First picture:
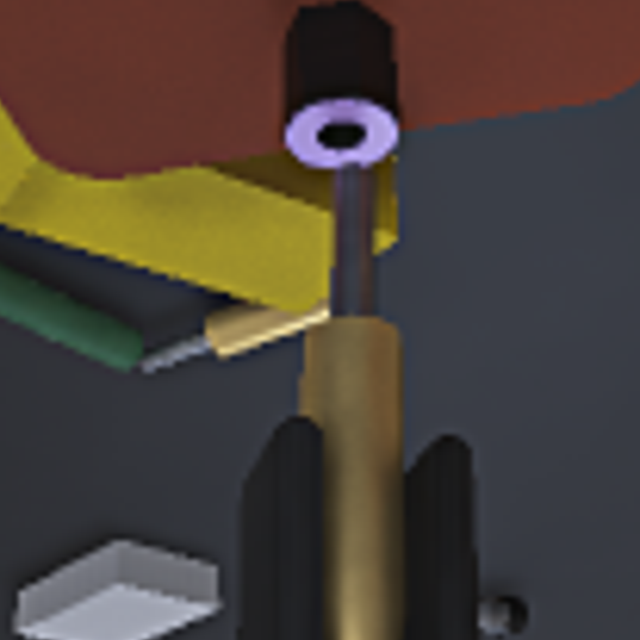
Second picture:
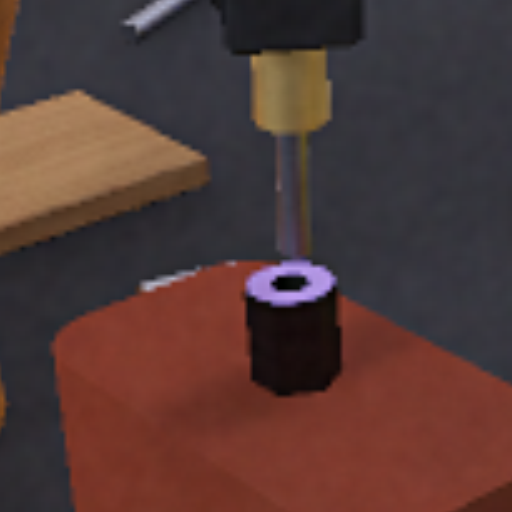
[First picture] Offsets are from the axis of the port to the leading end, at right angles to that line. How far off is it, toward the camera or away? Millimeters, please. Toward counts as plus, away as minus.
-1.6 mm

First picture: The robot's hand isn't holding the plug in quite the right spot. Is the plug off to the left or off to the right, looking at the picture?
It's off to the right.

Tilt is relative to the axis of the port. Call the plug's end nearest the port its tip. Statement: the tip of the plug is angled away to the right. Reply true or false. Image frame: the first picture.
true

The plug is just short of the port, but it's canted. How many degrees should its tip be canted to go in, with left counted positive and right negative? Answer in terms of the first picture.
+3°

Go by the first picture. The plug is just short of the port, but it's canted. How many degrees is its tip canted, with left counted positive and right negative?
-3°
